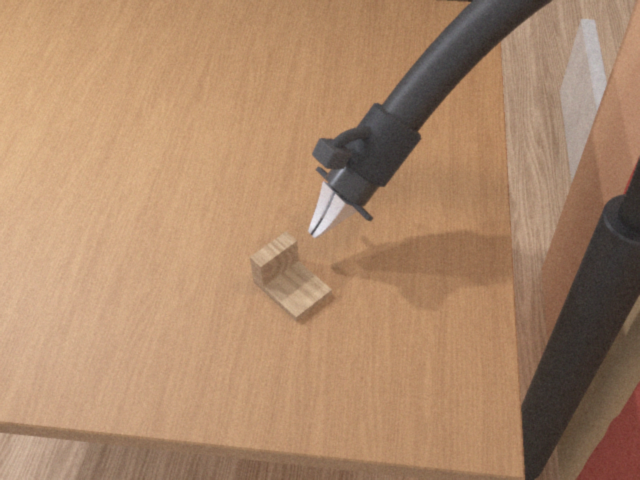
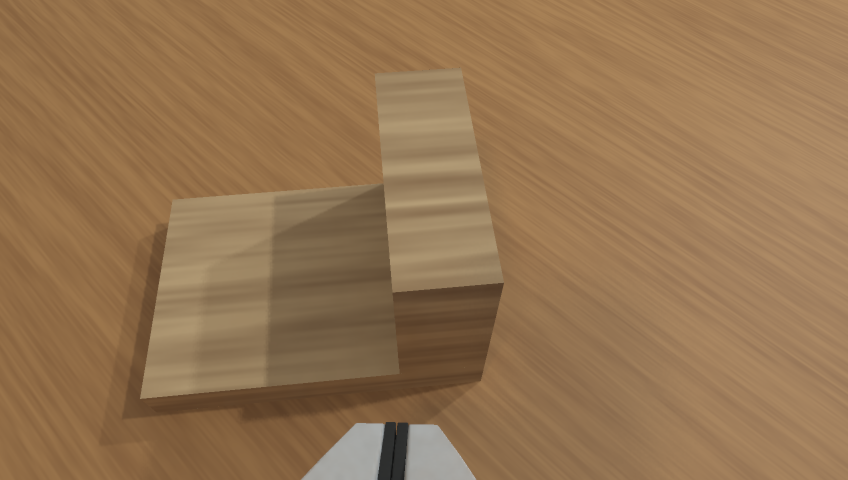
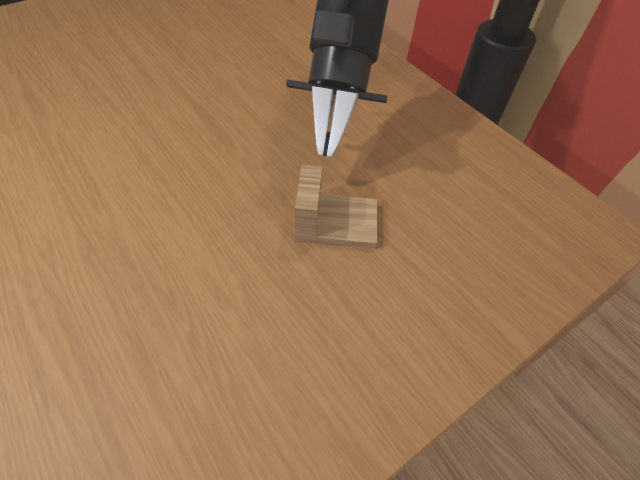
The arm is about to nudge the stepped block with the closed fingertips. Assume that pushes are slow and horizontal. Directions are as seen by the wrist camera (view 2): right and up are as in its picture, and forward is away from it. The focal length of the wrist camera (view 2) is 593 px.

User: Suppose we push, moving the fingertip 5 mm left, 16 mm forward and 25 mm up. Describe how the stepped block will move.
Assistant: It slides along with almost no turn.

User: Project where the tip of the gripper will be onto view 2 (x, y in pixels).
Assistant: (374, 285)

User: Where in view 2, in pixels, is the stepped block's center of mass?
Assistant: (369, 255)

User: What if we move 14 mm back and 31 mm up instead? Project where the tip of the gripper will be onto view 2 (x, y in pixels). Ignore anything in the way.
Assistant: (392, 257)
